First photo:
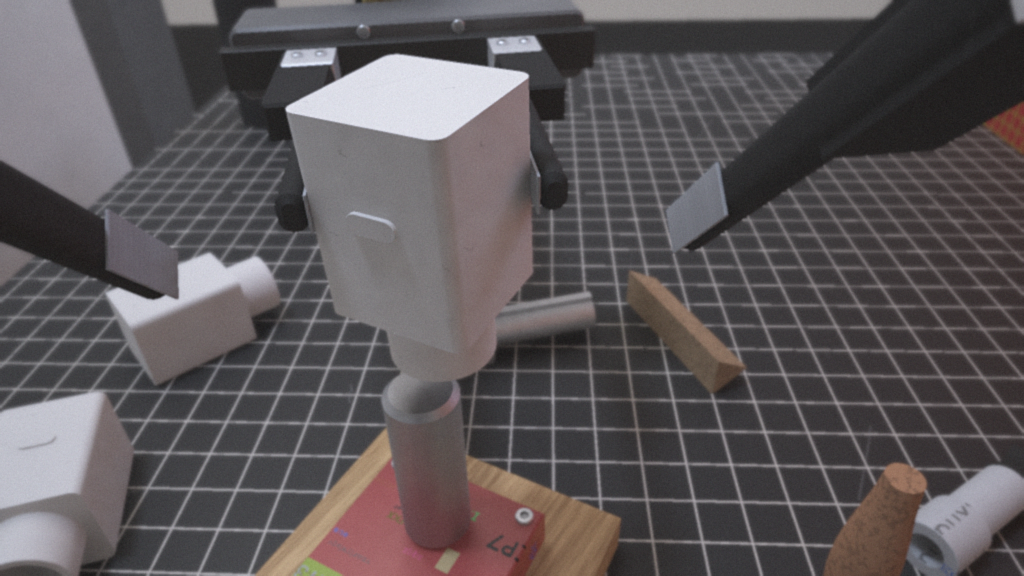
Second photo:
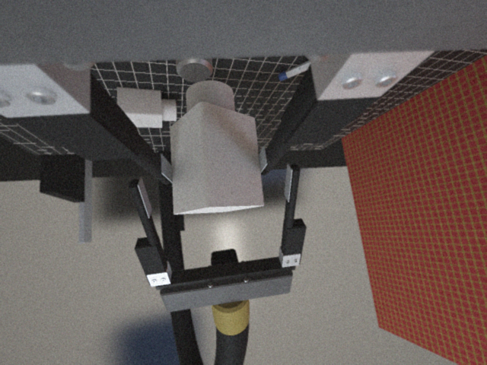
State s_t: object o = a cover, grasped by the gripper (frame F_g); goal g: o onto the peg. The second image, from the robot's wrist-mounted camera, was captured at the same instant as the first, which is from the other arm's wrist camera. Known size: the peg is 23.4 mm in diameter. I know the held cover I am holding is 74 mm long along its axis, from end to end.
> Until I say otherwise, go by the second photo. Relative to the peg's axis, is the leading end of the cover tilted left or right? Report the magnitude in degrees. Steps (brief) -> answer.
Leading end at x=210, y=94
50 mm back along its center line: x=215, y=169
If it were straight, that would be at x=217, y=169
The difference has a component of 1.5 px left
At about 1.66 px/mm, that's 1.5 / 1.66 = 0.9 mm
Its back end leans asin(0.9 / 50) = 1° that way, so its leading end points right
Answer: Right, 1°
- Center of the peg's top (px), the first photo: x=420, y=389
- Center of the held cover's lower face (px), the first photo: x=443, y=345
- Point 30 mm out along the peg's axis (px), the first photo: x=409, y=309
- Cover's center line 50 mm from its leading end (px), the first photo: x=424, y=189
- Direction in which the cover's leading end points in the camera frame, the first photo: [0.04, 0.80, 0.60]
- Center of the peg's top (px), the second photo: x=195, y=73
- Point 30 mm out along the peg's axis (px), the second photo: x=198, y=115
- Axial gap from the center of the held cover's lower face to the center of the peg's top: 15.9 mm
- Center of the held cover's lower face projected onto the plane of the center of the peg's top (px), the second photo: x=207, y=72
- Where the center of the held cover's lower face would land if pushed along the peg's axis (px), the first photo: x=448, y=385
